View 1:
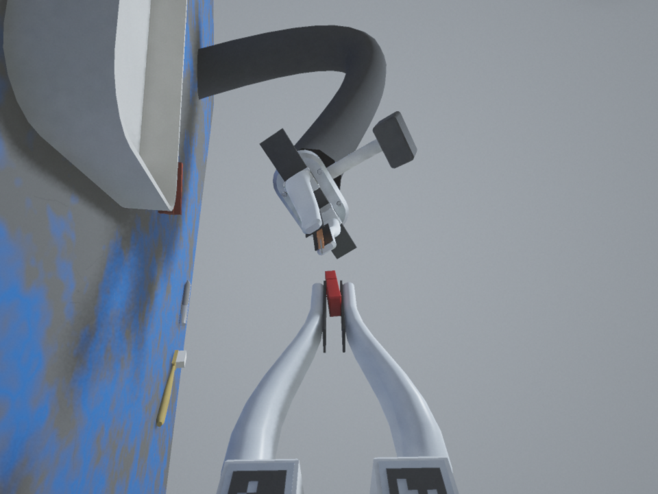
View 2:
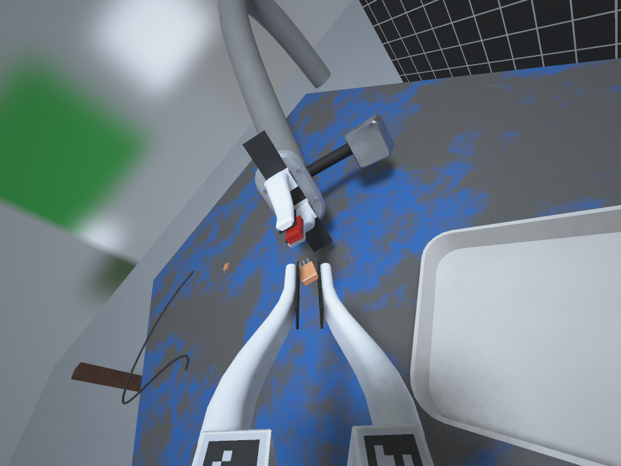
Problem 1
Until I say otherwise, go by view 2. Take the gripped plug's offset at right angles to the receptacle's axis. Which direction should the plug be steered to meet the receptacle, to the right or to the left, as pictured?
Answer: It should be steered to the left.
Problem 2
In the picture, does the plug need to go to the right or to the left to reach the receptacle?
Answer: It needs to go to the left.
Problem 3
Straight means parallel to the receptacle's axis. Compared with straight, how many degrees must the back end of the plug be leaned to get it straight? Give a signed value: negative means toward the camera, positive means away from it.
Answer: +7.5°
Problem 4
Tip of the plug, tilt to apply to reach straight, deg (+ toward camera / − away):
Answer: 7.5°
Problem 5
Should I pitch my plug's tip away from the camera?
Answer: No.
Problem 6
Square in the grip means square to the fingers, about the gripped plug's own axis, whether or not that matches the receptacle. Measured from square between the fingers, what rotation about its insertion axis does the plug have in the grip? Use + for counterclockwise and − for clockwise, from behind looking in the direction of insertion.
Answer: 26.4°
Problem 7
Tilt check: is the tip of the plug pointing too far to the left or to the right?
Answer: left
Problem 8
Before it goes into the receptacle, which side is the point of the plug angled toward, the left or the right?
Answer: It's angled toward the left.
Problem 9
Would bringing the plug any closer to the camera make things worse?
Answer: Yes
